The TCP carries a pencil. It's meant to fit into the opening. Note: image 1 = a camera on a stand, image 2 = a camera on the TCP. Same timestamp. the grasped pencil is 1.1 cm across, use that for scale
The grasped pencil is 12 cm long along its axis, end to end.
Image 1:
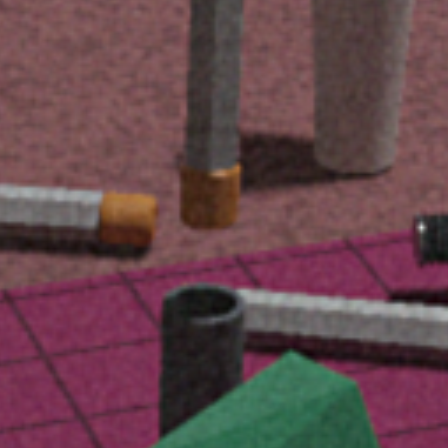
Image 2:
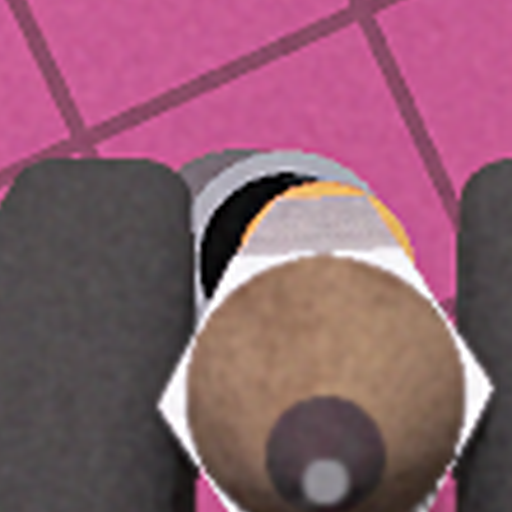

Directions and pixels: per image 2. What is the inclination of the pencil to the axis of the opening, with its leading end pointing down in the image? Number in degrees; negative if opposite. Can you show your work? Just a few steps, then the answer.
Leading end at [325, 265]
50 mm back along its center line: [325, 312]
If it were straight, that would be at [450, 308]
The difference has a component of 3.6 px down in the image
At about 20.58 px/mm, that's 3.6 / 20.58 = 0.2 mm
Its tail end leans asin(0.2 / 50) = 0° that way
Answer: 0

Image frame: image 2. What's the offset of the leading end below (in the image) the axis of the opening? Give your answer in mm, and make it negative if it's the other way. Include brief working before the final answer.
Leading end at [325, 265], opening at [287, 262]
Gap along the axis ≈ 17.1 mm
Pushed straight in, it lands at [296, 255]
Its miss has a component of 6.7 px up in the image
Scale that way ≈ 14.11 px/mm
Offset = 6.7 / 14.11 = 0.5 mm
Answer: -0.5

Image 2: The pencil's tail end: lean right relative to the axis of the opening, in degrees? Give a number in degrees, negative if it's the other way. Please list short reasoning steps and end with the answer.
Leading end at [325, 265]
50 mm back along its center line: [325, 312]
If it were straight, that would be at [450, 308]
The difference has a component of 123.5 px left
At about 20.41 px/mm, that's 123.5 / 20.41 = 6.1 mm
Its tail end leans asin(6.1 / 50) = 7° that way, so its leading end points right
Answer: -7
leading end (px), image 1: [208, 222]
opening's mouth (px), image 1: [203, 302]
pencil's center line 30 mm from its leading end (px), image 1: [214, 69]
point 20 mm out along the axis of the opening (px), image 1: [206, 207]
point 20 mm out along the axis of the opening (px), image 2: [321, 274]
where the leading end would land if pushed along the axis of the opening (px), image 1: [205, 304]
